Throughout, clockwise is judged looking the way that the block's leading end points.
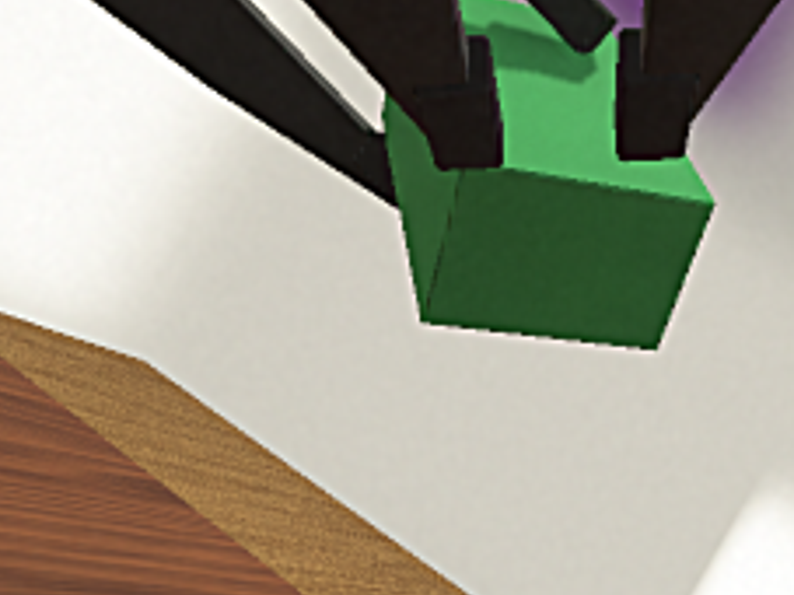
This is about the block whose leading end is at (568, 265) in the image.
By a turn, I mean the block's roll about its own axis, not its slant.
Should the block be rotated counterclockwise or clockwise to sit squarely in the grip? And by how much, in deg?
Counterclockwise, 25.4°

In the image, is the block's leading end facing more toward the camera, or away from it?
Toward
